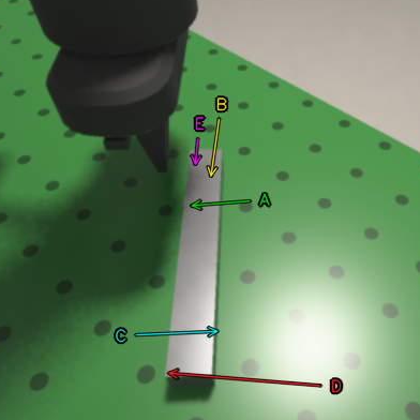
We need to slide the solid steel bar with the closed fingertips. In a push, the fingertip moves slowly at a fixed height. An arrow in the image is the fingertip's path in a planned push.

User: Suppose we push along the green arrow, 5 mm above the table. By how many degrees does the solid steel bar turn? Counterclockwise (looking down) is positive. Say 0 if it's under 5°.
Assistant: 17
